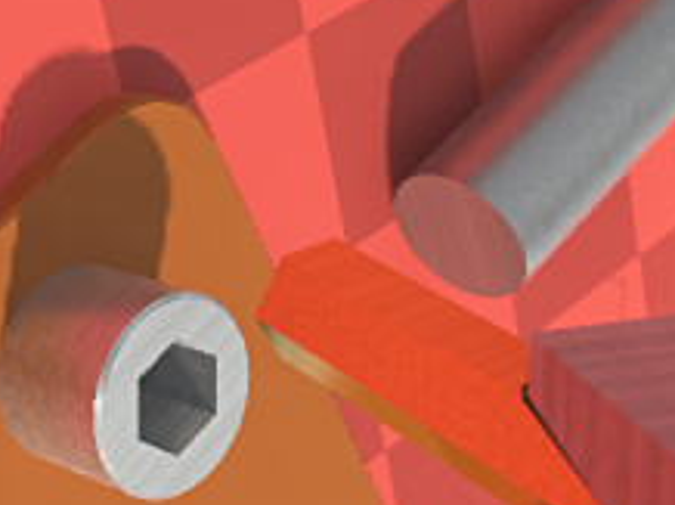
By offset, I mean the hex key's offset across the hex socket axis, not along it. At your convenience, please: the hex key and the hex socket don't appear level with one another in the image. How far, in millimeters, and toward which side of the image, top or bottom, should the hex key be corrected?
Toward the bottom, 9 mm
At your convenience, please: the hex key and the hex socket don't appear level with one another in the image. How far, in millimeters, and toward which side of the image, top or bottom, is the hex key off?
Toward the top, 9 mm
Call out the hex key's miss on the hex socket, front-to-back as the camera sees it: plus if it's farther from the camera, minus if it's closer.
-5 mm
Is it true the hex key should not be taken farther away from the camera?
No
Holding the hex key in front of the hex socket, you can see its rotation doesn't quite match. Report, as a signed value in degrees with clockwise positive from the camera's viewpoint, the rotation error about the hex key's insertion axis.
+21 degrees
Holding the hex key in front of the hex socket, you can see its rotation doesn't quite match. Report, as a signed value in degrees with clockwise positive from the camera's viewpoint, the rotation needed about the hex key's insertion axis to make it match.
-21 degrees
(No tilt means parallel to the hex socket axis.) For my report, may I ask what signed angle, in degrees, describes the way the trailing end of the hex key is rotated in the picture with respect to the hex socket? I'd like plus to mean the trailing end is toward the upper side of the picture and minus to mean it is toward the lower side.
-12°
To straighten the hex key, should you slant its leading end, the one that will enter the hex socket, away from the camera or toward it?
toward
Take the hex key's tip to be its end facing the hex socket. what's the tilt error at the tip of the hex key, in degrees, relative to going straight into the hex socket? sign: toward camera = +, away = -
-3°
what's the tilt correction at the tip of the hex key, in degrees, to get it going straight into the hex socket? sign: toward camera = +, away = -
+3°
